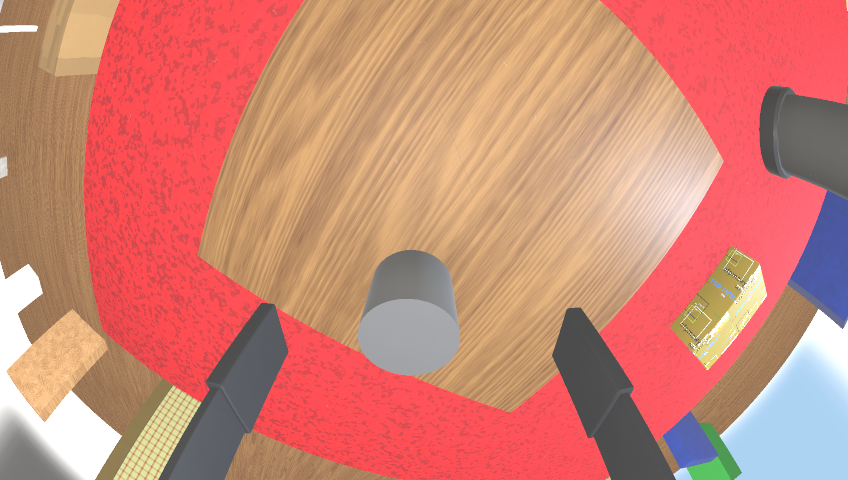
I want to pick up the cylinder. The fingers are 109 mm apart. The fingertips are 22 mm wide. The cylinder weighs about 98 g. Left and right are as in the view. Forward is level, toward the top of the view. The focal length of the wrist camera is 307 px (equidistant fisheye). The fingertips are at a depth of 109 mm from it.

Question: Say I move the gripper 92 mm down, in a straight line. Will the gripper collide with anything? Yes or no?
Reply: Yes

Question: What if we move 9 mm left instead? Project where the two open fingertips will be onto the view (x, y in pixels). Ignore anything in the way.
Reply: (262, 327) and (537, 335)

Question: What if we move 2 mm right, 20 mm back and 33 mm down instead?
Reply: (318, 320) and (530, 322)
